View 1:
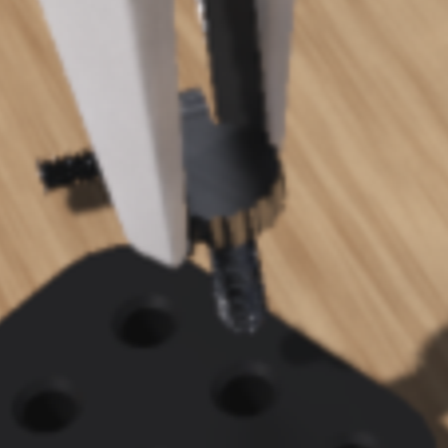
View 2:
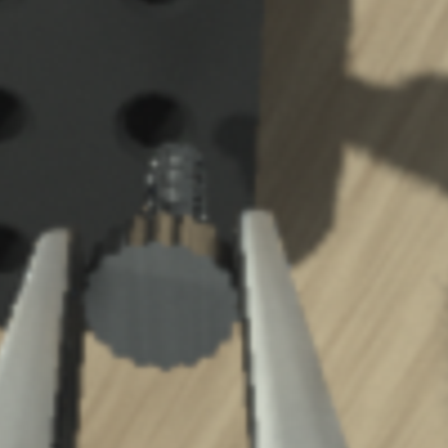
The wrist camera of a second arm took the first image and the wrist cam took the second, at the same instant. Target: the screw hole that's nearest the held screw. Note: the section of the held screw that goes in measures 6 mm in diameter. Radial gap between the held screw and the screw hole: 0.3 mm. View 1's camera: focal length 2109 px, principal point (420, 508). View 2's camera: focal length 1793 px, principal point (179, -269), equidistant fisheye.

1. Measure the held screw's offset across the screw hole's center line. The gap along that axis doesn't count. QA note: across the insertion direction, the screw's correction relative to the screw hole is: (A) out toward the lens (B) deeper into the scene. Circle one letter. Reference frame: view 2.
B

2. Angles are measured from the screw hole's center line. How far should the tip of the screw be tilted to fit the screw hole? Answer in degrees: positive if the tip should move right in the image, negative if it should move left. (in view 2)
-2°

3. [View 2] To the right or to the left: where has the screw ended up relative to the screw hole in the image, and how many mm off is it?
To the right, 2.7 mm
